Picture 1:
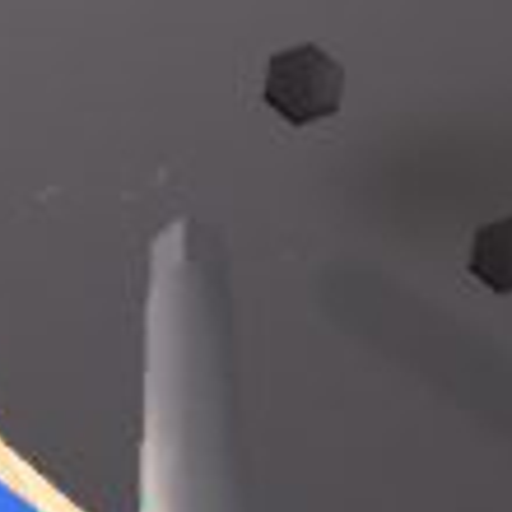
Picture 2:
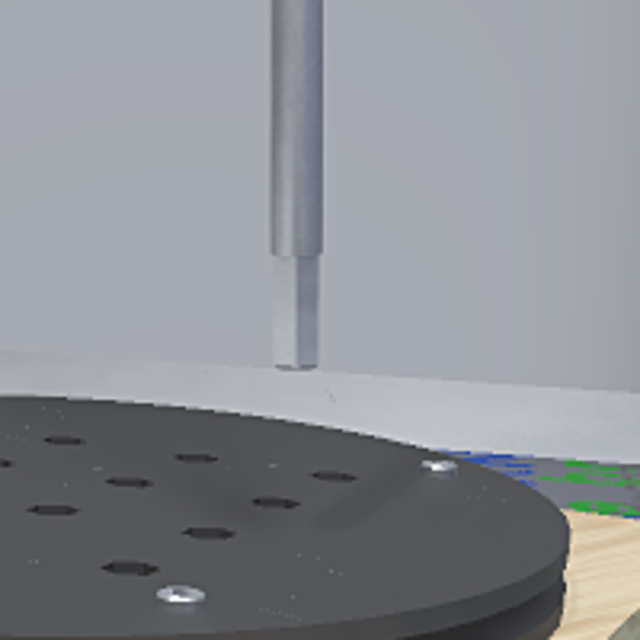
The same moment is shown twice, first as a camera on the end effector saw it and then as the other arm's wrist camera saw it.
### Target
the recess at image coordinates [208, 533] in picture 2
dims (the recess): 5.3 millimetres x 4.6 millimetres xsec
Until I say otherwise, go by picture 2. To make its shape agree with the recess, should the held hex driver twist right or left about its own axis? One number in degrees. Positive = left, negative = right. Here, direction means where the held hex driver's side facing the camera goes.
20.1
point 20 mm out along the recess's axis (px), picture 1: [310, 180]
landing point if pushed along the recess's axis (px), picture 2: [285, 548]
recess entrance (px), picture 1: [304, 84]
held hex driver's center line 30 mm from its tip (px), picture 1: [192, 421]

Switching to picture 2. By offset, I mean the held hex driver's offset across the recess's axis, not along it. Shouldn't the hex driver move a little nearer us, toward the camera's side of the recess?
No

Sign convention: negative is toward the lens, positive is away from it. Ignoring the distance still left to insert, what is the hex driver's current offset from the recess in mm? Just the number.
-4.6
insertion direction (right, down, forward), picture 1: [0.00, -0.40, 0.91]
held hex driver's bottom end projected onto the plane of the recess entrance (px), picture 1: [195, 168]

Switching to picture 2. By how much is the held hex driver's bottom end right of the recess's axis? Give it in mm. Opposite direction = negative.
7.1

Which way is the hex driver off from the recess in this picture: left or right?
right
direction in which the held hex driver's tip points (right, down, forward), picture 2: [0.01, 0.98, 0.22]
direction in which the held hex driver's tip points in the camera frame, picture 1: [-0.02, -0.35, 0.94]
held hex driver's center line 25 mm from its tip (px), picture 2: [297, 79]
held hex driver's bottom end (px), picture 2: [296, 367]
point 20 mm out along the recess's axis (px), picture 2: [220, 319]
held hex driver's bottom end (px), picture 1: [189, 254]
